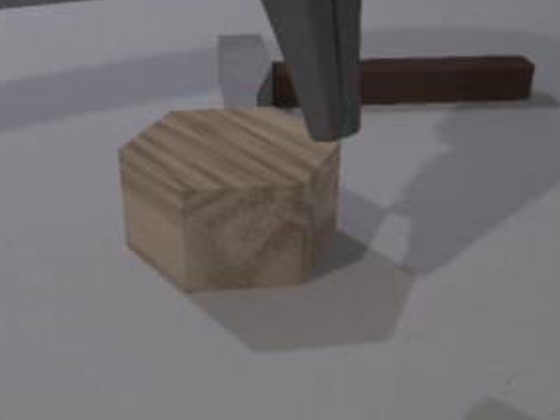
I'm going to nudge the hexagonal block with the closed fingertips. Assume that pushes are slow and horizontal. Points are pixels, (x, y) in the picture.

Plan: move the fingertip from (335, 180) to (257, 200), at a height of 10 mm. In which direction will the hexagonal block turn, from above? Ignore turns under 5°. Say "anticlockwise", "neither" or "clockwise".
anticlockwise
